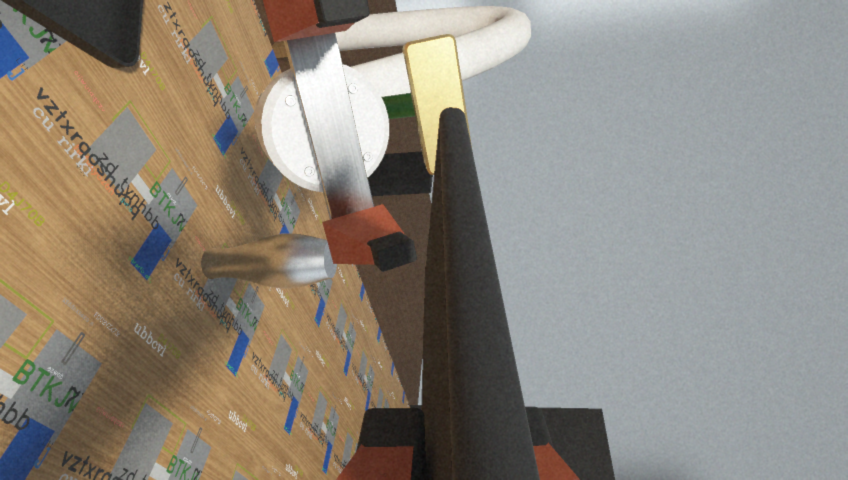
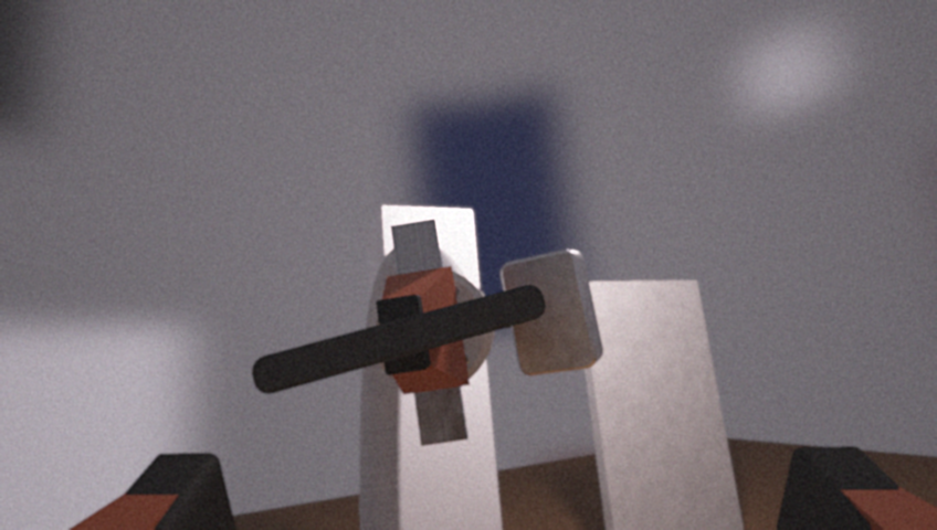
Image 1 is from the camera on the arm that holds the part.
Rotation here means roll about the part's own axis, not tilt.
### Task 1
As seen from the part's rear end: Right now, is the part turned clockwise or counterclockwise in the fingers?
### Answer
Clockwise

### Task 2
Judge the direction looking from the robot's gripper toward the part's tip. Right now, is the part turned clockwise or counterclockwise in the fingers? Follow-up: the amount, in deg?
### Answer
Clockwise, 7 degrees
